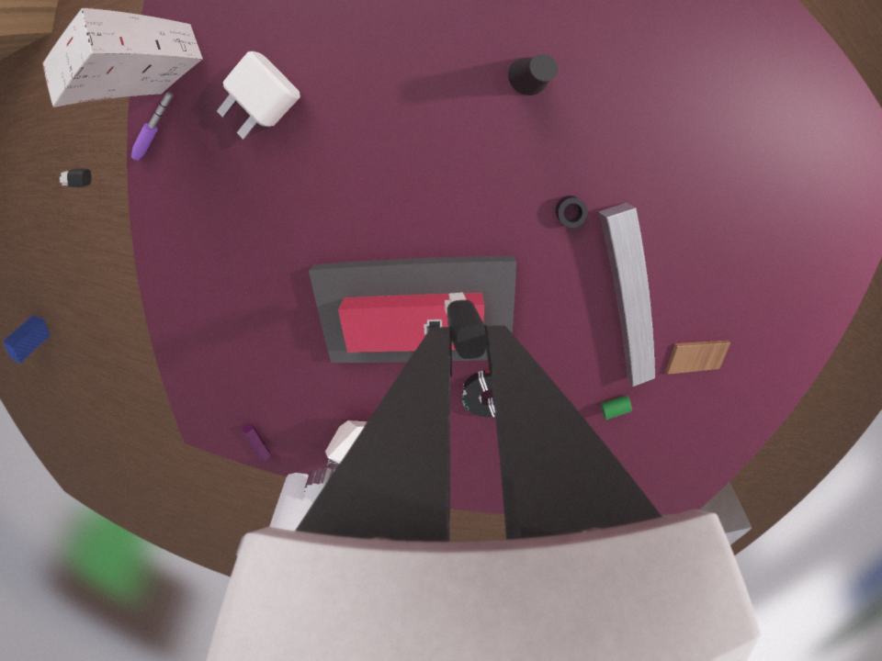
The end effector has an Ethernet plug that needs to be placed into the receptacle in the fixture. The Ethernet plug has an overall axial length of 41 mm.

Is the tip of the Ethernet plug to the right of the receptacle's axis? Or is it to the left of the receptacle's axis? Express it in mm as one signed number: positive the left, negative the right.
-11.2
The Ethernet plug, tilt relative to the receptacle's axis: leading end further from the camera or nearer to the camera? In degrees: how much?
7° further
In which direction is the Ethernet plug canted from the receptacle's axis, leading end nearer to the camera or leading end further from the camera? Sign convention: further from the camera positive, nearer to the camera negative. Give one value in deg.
+7
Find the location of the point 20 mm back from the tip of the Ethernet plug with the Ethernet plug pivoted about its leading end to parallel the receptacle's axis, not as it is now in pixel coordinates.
[456, 325]
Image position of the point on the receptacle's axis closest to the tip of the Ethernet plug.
[432, 367]
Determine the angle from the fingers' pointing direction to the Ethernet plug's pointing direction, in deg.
10
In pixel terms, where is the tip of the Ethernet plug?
[456, 304]
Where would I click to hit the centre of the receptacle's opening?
[434, 329]
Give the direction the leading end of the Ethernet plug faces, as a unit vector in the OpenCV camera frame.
[-0.11, -0.42, 0.90]
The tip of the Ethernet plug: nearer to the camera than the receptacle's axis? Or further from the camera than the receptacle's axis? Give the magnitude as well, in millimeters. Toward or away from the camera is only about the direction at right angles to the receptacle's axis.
39.4 mm nearer
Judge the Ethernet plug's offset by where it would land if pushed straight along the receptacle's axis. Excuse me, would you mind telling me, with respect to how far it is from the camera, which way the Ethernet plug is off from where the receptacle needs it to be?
Too near the camera
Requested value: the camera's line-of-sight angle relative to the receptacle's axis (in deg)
32
